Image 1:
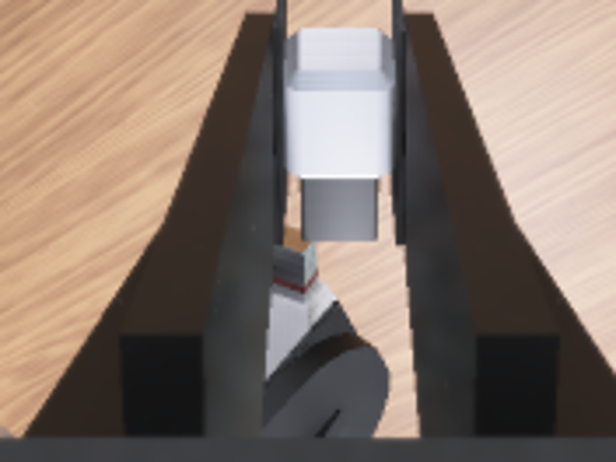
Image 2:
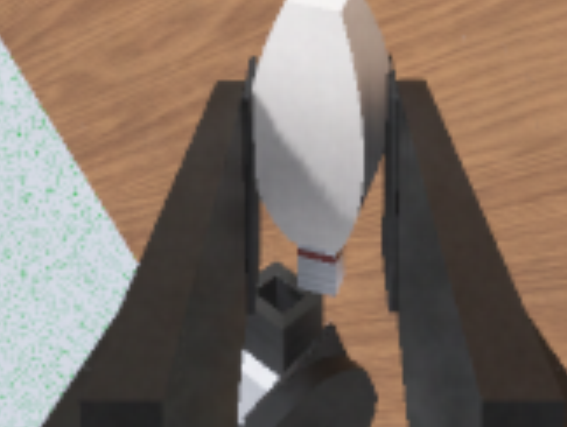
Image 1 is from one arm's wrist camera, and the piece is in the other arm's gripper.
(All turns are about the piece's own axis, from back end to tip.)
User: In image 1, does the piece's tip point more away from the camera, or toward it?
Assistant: toward
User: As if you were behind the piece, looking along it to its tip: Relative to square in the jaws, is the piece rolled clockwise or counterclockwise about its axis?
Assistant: clockwise
